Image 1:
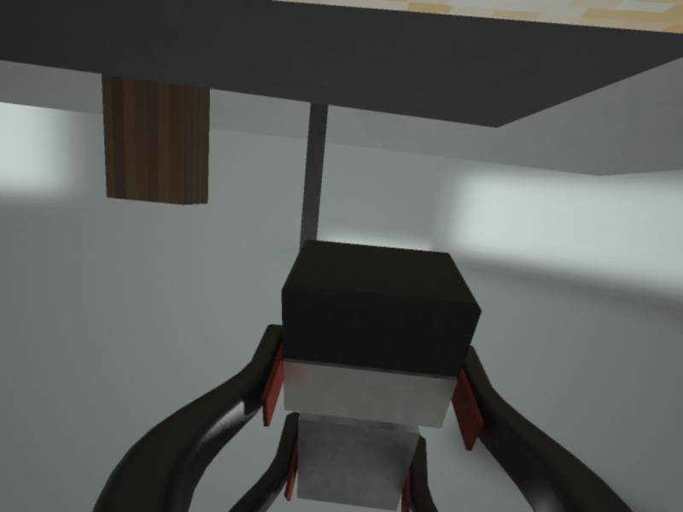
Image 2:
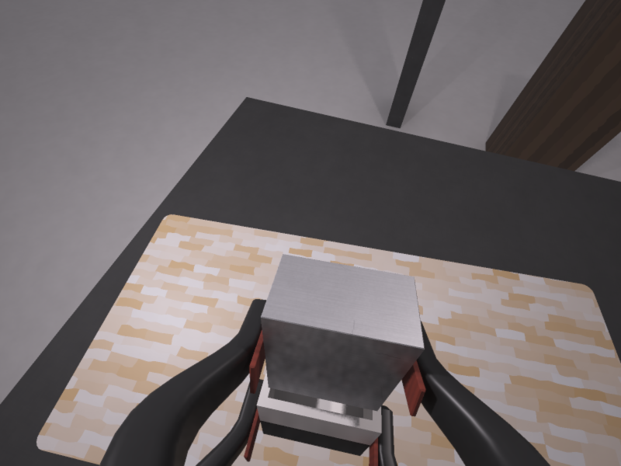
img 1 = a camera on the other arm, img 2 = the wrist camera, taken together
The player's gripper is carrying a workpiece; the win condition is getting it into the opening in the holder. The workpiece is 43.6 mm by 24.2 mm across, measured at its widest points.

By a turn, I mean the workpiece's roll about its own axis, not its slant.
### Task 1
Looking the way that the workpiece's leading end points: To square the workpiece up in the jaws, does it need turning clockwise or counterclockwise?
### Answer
counterclockwise
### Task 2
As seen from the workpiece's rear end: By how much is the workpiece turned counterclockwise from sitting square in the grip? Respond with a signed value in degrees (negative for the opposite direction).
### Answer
-4
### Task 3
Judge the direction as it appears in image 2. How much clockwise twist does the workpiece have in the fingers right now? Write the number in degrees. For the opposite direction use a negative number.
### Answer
4
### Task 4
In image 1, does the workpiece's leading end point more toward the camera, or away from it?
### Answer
toward
